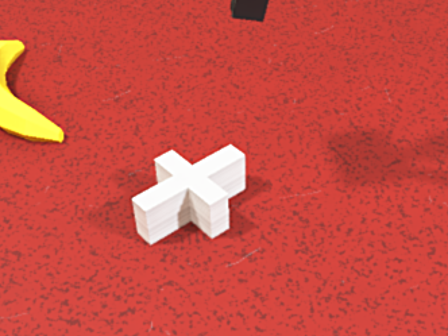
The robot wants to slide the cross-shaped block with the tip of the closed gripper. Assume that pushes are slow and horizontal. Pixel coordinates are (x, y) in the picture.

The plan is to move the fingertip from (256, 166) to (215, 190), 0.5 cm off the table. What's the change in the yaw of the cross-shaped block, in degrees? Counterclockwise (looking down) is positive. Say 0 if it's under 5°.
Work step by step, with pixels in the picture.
In the picture, it goes mostly left.
The center of mass is at (191, 193). Projected to the push's height, it's at (192, 204).
The push's line passes through the center of mass.
Pushing left, through the center of mass, slides it with almost no turn.
Answer: 0
